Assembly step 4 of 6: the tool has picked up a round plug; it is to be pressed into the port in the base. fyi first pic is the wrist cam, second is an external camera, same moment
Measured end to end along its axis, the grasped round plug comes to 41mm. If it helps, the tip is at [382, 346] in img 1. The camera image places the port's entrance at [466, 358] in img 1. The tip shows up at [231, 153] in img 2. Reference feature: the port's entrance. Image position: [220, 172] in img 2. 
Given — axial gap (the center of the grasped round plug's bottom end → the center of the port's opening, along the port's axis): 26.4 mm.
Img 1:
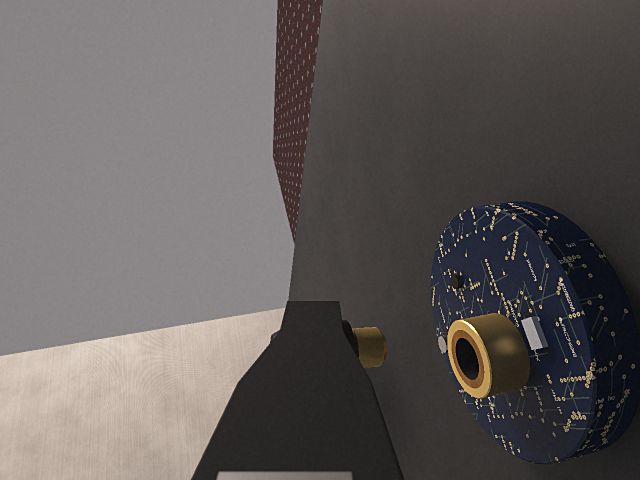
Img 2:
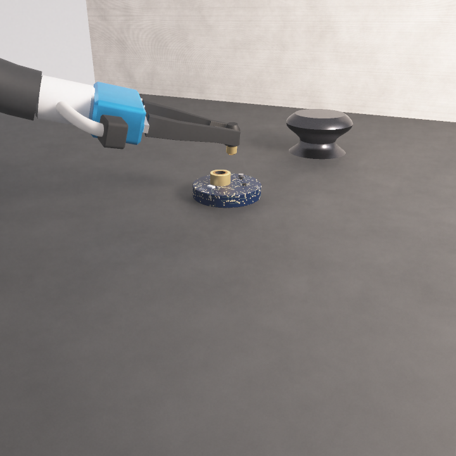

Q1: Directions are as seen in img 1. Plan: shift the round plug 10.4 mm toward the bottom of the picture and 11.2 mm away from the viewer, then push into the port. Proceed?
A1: No. That move goes the wrong way. Tilt the round plug's back end 6.3° toward the bottom of the picture and 3.7° away from the viewer, pivoting on its tip. Shift the round plug 10.4 mm toward the bottom of the picture and 11.2 mm toward the viewer. Then guide it straight in.
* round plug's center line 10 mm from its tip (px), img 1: [357, 348]
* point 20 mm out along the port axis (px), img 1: [415, 369]
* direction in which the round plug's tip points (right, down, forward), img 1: [0.97, -0.01, 0.25]
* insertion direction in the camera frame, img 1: [0.97, -0.13, 0.22]
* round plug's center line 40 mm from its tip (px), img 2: [232, 124]
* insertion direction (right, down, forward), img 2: [0.00, 0.91, 0.41]
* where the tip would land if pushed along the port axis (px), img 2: [231, 172]
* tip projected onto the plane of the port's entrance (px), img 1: [445, 333]
